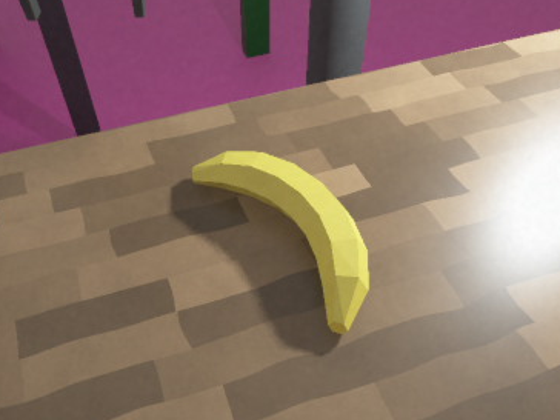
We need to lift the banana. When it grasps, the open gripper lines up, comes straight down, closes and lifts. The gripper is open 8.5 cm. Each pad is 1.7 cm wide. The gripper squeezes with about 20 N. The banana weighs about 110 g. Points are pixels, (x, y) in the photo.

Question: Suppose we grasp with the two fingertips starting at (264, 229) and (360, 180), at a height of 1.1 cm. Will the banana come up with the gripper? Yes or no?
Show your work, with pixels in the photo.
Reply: Way in: clear.
The fingers overlap it by 2.0 cm from their tips.
Width at the pads: 3.5 cm
Once gripped, the pads press on it head-on.
Weight: about 110 g
Center of mass: (297, 212), 1.1 cm horizontally from the middle of where it's gripped
The pads can hold that.
Answer: Yes
